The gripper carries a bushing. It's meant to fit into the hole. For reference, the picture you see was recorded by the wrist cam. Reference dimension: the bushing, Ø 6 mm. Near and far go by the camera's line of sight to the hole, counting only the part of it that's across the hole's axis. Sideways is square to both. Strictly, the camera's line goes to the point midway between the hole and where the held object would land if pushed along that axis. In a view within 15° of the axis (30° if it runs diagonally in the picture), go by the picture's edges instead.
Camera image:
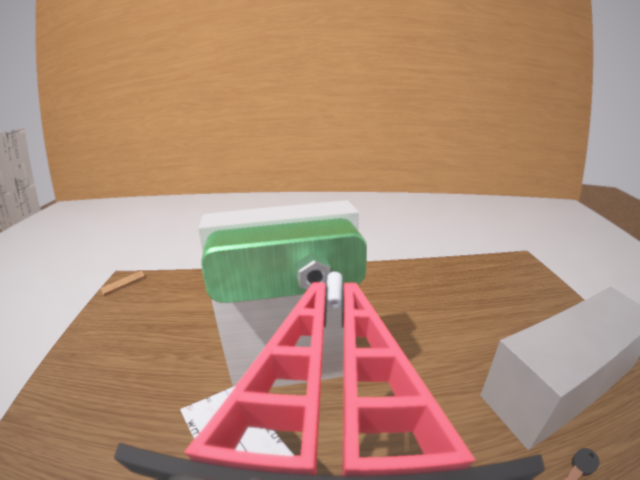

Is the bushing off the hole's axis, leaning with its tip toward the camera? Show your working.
Tip at (334, 277)
10 mm back along its center line: (334, 293)
If it were straight, that would be at (340, 289)
The difference has a component of 2.2 px away from the camera
At about 2.02 px/mm, that's 2.2 / 2.02 = 1.1 mm
Its rear end leans asin(1.1 / 10) = 6° that way, so its tip points toward the camera
Answer: yes

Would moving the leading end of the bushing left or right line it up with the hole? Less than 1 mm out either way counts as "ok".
left

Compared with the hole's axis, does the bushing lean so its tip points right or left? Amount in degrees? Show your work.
Tip at (334, 277)
10 mm back along its center line: (334, 293)
If it were straight, that would be at (340, 289)
The difference has a component of 7.3 px left
At about 2.48 px/mm, that's 7.3 / 2.48 = 2.9 mm
Its rear end leans asin(2.9 / 10) = 17° that way, so its tip points right
Answer: right, 17 degrees

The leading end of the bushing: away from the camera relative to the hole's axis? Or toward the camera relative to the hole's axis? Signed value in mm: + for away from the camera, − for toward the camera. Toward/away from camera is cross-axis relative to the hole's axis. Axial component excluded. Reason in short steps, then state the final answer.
Tip at (334, 277), hole at (315, 277)
Gap along the axis ≈ 12.3 mm
Pushed straight in, it lands at (328, 264)
Its miss has a component of 6.8 px toward the camera
Scale that way ≈ 1.86 px/mm
Offset = 6.8 / 1.86 = 3.7 mm
Answer: -3.7

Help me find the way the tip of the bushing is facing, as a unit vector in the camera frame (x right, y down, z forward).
[0.05, -0.57, 0.82]

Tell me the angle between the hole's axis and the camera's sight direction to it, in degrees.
31 degrees
